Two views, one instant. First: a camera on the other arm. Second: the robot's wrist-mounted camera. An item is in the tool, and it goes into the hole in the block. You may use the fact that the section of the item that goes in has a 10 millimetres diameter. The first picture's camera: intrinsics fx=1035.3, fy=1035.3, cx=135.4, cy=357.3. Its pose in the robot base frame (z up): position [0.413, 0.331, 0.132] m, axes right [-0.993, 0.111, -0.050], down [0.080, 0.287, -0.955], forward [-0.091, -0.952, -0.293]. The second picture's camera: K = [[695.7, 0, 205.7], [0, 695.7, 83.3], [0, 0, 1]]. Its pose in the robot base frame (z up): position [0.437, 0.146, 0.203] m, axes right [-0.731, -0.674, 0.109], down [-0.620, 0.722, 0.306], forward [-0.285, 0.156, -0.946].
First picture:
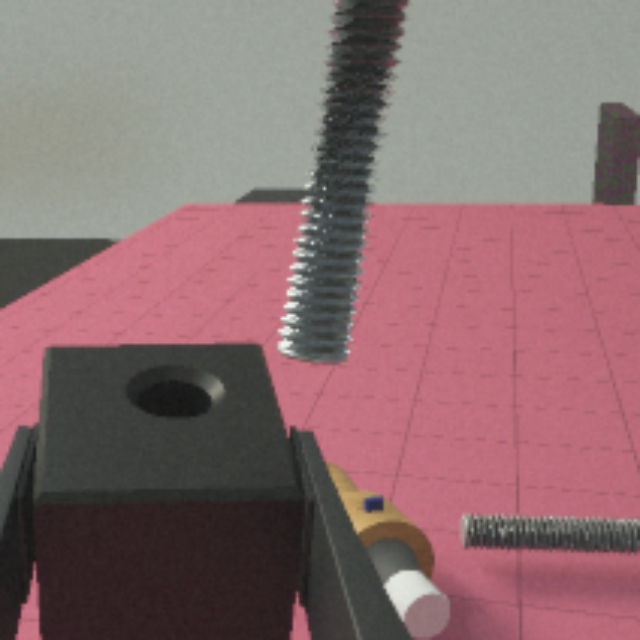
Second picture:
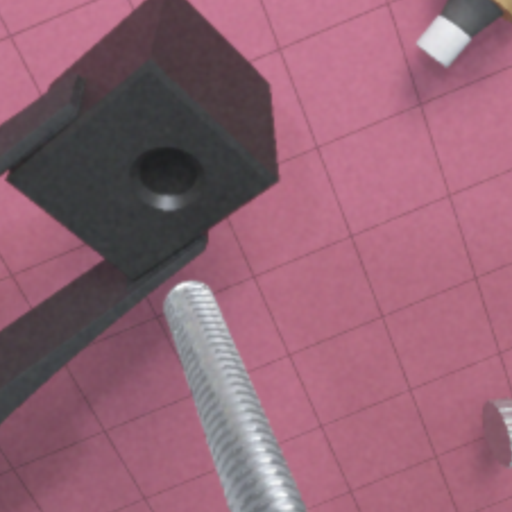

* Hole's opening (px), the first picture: [175, 390]
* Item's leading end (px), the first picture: [312, 356]
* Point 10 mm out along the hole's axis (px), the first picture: [176, 332]
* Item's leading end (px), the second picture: [188, 300]
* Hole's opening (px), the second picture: [167, 178]
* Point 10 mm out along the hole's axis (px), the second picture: [162, 212]
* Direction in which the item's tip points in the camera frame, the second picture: [-0.27, -0.38, 0.89]
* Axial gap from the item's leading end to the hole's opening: 11.7 mm
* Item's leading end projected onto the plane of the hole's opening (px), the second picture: [191, 257]
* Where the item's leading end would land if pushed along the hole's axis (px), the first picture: [304, 427]
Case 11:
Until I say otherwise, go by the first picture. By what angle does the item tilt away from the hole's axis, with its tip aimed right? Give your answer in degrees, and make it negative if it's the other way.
-5
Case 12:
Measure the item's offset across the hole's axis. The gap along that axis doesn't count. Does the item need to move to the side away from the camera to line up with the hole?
Yes
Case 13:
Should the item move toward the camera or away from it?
away
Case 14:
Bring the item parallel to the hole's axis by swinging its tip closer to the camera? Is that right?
No
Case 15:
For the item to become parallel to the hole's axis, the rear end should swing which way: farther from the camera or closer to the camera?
Closer
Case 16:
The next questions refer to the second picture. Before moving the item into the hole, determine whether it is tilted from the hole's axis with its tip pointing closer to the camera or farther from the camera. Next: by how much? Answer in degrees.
8° farther
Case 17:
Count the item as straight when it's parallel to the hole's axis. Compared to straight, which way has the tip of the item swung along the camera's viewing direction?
Away from the camera
